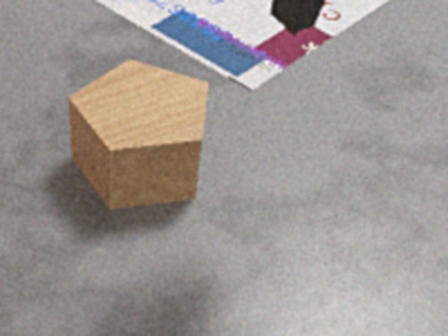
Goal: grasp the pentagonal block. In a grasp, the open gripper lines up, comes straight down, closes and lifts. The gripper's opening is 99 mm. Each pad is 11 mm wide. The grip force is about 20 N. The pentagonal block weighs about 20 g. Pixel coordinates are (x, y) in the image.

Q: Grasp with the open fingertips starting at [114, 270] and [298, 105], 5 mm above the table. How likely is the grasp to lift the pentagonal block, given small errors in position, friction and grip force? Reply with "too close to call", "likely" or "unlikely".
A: unlikely
